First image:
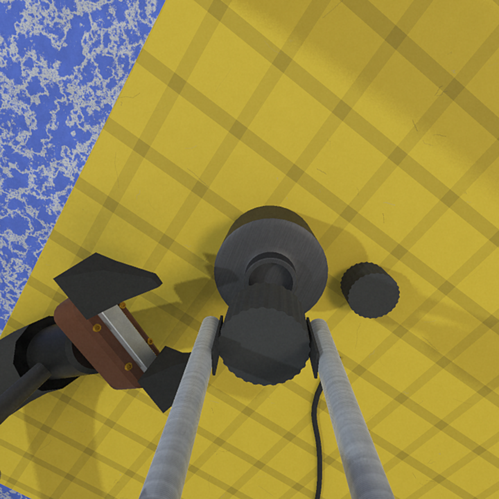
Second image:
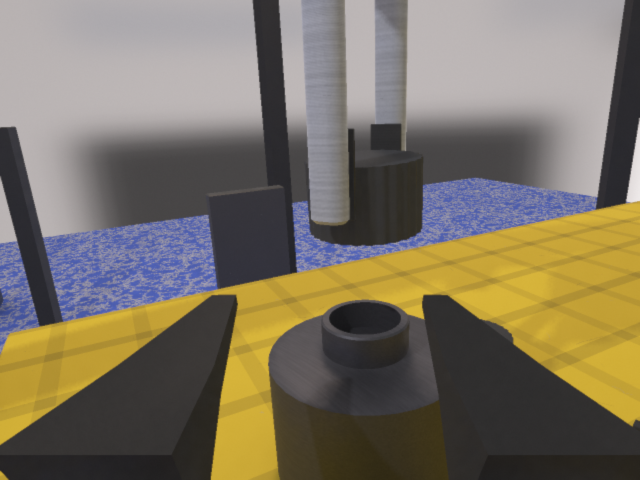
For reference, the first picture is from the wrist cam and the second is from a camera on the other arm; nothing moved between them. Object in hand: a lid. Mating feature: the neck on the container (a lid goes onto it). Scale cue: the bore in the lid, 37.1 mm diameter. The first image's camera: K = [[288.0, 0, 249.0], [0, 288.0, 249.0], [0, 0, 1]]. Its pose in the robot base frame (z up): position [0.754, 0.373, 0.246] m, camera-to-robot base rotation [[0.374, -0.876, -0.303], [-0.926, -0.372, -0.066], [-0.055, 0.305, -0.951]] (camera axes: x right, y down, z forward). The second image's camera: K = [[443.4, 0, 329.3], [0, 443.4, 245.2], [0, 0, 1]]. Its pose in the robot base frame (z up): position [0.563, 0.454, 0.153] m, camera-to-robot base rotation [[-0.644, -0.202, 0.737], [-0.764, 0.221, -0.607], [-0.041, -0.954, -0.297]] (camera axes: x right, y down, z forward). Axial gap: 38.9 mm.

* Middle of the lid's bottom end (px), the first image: [265, 317]
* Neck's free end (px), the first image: [270, 283]
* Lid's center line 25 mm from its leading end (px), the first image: [263, 347]
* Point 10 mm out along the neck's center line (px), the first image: [270, 290]
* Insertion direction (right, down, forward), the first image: [0.06, -0.31, 0.95]
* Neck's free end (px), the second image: [364, 317]
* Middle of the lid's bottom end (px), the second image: [365, 227]
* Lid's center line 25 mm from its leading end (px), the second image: [363, 160]
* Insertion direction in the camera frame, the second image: [0.04, 0.95, 0.30]
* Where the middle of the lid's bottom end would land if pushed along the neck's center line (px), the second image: [367, 321]
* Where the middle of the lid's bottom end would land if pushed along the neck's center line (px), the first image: [265, 286]
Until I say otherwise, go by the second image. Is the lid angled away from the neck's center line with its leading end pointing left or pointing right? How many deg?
Right, 1°
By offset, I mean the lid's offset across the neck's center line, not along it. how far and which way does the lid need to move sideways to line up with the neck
0.9 mm left
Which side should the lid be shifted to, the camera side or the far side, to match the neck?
The far side, 3.9 mm.
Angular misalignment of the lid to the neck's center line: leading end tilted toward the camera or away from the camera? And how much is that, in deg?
Away, 2°
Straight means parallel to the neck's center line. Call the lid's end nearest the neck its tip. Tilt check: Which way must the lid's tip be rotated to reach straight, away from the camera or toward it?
The tip must be rotated 2° toward the camera.
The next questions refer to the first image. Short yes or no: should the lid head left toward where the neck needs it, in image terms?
No
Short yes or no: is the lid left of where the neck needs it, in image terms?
Yes
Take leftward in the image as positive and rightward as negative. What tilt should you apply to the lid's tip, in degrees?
2°
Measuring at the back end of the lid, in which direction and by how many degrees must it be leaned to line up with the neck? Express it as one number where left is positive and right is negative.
-2°
